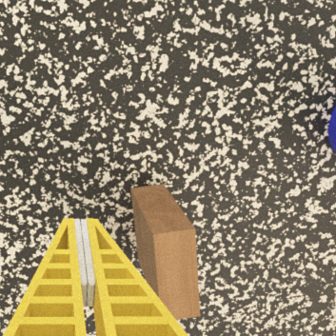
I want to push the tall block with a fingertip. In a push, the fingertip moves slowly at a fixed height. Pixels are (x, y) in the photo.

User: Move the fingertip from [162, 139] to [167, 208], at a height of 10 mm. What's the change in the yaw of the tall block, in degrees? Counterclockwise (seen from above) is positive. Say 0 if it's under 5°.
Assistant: -10
